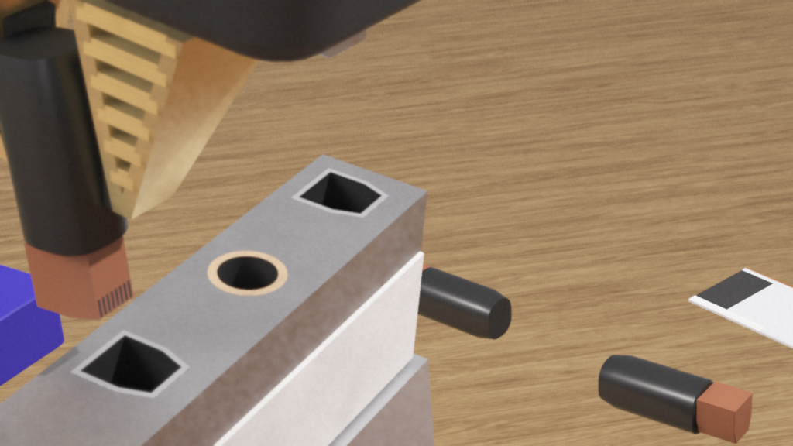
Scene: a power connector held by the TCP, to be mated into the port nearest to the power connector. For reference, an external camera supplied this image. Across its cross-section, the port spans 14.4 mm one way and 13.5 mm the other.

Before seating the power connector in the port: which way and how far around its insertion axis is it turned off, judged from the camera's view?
clockwise 6°
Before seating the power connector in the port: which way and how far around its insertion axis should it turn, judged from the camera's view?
counterclockwise 6°
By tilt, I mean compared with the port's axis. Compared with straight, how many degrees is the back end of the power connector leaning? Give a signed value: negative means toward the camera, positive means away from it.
+5°
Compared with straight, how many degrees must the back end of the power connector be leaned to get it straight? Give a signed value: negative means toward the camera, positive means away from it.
-5°
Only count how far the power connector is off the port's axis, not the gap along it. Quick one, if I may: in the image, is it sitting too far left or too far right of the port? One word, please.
left
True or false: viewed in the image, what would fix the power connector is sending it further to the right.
True
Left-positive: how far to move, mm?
-8 mm
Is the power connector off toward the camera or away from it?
away
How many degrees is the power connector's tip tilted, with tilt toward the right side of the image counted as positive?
8°
